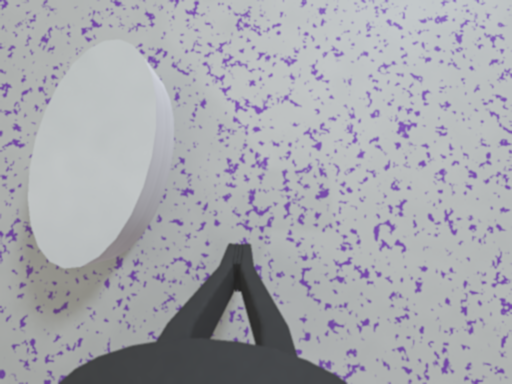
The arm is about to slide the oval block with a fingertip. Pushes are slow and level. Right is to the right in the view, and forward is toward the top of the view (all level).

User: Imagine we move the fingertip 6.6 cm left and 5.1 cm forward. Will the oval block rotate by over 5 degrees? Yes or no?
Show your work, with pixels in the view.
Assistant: The push goes from (239, 257) to (116, 158).
In the view, it goes mostly left.
The center of mass is at (109, 154).
The push's line passes through the center of mass.
Pushing left, through the center of mass, slides it with almost no turn.
Answer: No

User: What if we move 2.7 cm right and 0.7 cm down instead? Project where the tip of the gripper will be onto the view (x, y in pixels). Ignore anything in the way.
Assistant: (292, 255)
